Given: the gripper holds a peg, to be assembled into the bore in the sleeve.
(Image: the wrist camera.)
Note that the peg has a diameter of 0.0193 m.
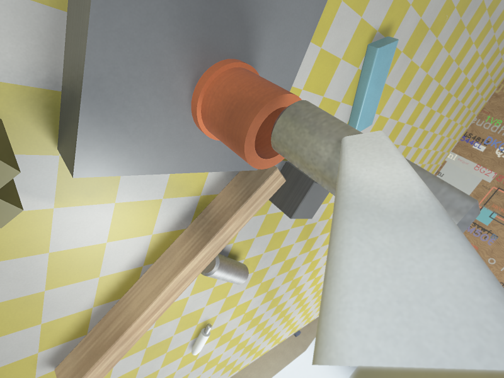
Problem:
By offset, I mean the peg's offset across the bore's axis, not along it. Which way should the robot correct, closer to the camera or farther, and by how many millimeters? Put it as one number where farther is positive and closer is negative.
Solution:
+10.0 mm

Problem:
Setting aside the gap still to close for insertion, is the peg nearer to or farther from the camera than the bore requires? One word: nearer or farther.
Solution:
nearer

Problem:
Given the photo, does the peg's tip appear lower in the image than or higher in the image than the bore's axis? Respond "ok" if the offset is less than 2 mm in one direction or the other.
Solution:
Higher

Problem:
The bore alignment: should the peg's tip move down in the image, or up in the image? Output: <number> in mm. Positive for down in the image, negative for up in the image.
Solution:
+4.9

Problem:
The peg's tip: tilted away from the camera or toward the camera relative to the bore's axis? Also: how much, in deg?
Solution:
Toward, 3.5°

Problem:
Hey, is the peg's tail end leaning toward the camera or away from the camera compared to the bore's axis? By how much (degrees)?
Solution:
Away, 3.5°

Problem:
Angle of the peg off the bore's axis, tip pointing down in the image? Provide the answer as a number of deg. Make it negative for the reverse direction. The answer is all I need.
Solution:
-1.6

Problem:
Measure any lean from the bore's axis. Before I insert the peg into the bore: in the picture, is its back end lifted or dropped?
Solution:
Dropped

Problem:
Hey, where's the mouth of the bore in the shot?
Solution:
(276, 134)

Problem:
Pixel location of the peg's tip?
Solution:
(288, 124)

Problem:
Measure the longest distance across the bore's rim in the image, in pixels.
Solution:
58 px

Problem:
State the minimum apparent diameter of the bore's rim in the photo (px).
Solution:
34 px

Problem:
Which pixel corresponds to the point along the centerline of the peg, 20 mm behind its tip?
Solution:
(334, 155)

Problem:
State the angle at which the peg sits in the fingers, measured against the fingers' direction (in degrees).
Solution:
42.5°

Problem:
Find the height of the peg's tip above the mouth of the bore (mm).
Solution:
9.2 mm

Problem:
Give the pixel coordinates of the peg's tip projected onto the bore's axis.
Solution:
(293, 145)

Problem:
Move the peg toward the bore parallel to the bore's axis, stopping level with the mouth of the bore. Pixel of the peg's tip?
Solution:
(270, 113)
